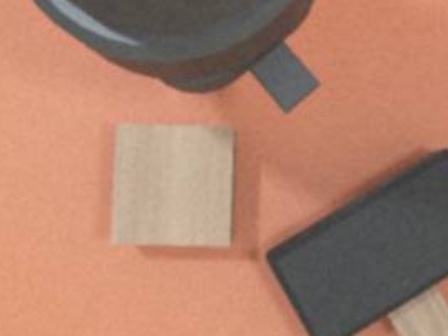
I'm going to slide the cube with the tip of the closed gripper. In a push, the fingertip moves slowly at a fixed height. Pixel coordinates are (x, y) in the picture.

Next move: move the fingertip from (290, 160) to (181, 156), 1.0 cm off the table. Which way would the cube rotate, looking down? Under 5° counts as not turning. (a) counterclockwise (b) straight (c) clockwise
a
